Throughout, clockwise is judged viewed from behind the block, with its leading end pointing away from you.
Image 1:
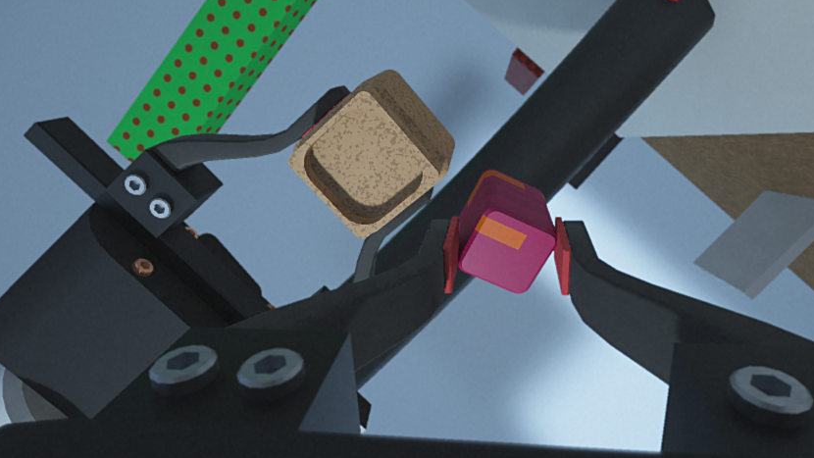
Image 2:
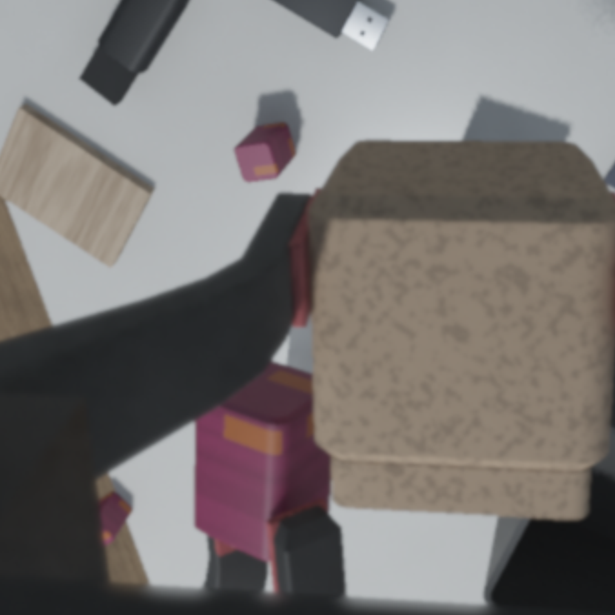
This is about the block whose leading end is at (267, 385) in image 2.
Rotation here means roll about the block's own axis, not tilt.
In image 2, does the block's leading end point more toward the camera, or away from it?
Toward
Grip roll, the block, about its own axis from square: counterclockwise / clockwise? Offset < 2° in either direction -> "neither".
Clockwise
